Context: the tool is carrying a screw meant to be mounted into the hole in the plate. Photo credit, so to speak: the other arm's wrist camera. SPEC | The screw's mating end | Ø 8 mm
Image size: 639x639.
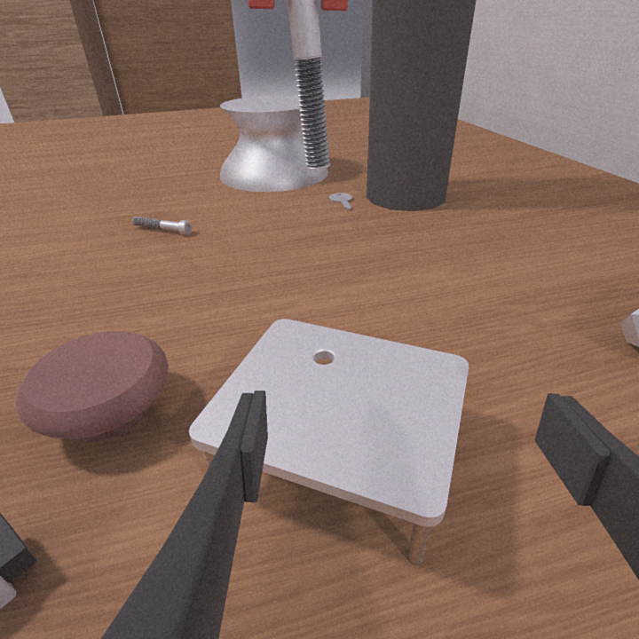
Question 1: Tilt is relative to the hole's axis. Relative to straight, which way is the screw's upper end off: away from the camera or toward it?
Its upper end is off away from the camera.
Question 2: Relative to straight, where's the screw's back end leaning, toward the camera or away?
It's leaning away from the camera.
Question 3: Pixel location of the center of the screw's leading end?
[318, 166]
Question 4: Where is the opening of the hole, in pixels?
[323, 356]
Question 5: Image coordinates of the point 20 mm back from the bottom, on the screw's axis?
[311, 95]
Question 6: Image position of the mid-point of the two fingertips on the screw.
[298, 9]
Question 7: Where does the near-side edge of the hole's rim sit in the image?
[324, 363]
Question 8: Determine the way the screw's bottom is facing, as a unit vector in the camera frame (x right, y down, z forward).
[0.10, 0.83, 0.55]
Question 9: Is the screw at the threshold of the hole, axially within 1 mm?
no
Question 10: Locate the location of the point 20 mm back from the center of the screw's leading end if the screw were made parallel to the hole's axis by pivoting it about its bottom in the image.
[316, 95]
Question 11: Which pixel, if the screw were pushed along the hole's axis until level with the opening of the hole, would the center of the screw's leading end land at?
[322, 355]
